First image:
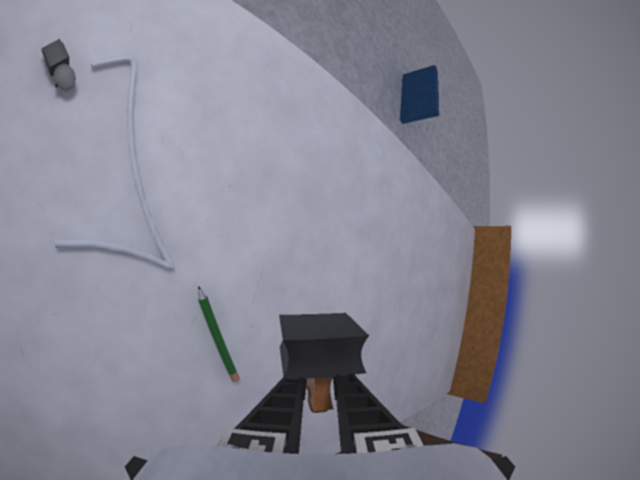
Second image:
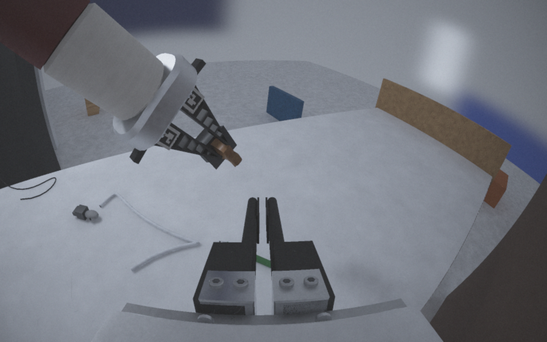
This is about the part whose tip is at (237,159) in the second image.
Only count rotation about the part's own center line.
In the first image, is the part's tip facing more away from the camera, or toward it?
away
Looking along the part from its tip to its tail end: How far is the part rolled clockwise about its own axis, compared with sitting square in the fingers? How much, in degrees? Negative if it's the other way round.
10
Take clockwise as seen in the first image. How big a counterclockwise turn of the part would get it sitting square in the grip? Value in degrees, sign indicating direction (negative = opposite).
-10
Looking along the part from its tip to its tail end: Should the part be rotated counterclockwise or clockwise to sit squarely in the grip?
counterclockwise
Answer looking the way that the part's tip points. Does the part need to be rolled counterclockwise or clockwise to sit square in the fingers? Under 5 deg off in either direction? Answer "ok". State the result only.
clockwise
